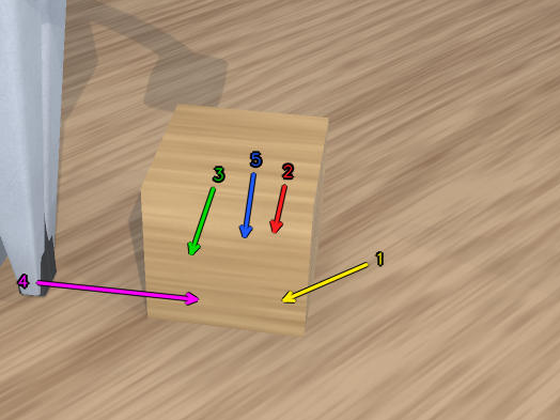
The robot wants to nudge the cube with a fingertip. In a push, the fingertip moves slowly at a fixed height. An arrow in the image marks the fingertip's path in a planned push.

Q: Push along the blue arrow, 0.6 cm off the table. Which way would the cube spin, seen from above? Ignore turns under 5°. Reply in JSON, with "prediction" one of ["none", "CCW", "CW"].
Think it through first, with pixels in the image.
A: The push goes from (253, 174) to (244, 235).
In the image, it goes mostly down.
The center of mass is at (238, 217). Projected to the push's height, it's at (238, 263).
The push's line passes through the center of mass.
Pushing down, through the center of mass, slides it with almost no turn.
Answer: {"prediction": "none"}
